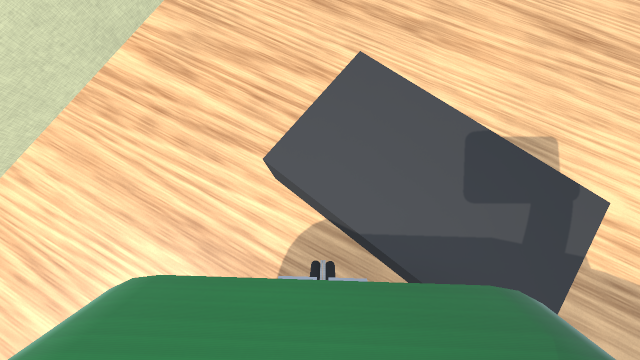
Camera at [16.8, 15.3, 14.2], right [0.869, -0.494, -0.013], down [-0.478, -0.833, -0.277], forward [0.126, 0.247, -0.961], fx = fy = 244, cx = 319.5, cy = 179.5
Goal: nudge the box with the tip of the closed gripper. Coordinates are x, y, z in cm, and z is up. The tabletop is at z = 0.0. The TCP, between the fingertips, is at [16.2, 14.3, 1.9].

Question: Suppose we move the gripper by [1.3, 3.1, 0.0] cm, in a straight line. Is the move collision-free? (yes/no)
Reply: no
